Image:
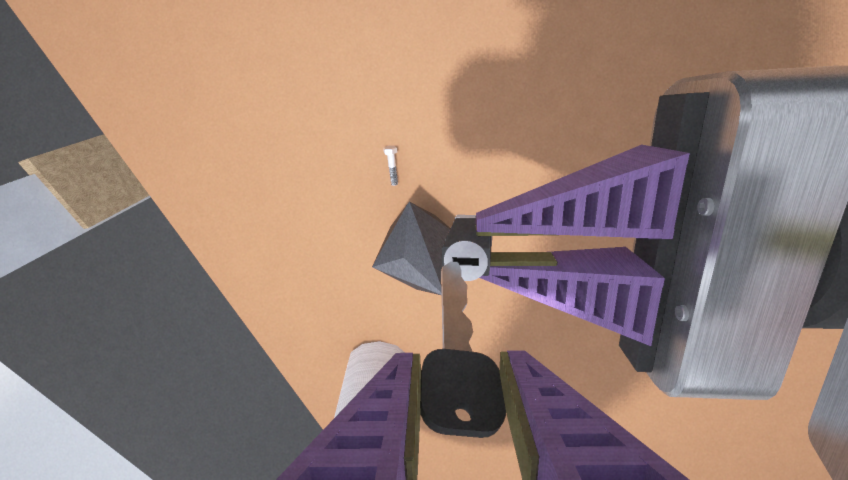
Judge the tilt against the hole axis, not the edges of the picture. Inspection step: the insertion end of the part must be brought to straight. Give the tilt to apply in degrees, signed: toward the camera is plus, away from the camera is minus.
-17°
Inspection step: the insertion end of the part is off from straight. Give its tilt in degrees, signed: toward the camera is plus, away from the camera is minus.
17°
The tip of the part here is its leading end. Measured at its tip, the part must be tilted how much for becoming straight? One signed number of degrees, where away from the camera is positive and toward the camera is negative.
+17°
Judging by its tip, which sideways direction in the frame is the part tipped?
Left
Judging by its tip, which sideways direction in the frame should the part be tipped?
Right
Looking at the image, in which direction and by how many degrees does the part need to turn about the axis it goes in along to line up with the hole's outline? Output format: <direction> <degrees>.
counterclockwise 13
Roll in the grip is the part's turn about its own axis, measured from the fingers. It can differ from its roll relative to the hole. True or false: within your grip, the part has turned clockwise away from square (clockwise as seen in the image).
True
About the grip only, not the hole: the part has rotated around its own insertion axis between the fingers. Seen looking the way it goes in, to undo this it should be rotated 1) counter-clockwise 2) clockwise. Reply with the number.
1
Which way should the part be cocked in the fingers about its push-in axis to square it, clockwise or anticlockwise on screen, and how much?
anticlockwise, 11°
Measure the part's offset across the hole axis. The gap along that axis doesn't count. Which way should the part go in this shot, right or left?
It should go right.
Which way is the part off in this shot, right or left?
It's off to the left.
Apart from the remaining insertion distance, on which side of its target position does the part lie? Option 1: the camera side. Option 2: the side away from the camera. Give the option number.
2
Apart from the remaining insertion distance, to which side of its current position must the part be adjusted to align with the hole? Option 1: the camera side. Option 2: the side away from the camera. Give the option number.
1
